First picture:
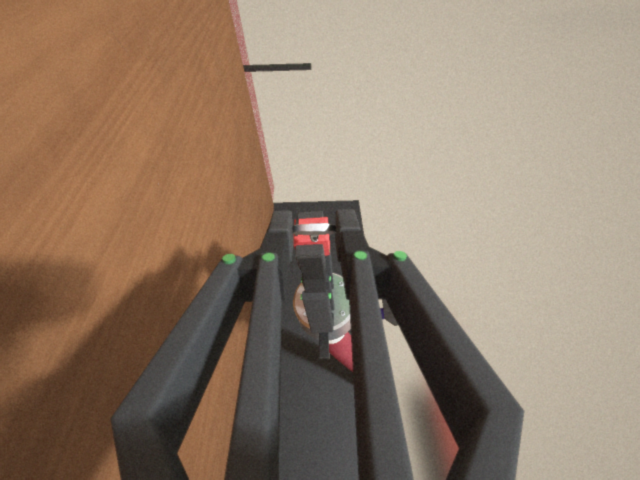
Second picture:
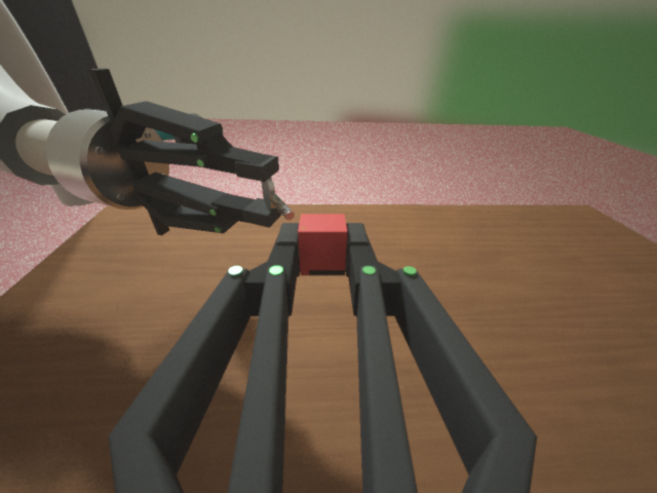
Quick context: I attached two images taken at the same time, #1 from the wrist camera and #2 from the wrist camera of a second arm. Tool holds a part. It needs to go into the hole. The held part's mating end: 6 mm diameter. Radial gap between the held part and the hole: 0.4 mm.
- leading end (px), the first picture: (314, 237)
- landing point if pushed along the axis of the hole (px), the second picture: (287, 226)
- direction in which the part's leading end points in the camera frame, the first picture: [0.00, 0.13, 0.99]
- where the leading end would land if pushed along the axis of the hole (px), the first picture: (316, 248)
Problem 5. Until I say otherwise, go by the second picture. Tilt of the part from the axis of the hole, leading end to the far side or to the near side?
far side
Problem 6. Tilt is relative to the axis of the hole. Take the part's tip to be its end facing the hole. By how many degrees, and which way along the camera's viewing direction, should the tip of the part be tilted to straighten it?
3° toward the camera
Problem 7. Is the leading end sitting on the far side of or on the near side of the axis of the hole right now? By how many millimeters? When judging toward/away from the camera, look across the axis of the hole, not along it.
2.7 mm to the far side
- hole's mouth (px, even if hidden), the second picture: (326, 226)
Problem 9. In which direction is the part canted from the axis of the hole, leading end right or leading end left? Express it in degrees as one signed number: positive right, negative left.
31
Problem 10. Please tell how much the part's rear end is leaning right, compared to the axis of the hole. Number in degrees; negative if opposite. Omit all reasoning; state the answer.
-31
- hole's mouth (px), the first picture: (316, 225)
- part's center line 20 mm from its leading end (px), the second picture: (276, 200)
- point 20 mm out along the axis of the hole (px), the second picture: (326, 210)
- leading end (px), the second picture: (290, 216)
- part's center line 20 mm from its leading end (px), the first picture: (314, 233)
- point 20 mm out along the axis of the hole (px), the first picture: (313, 207)
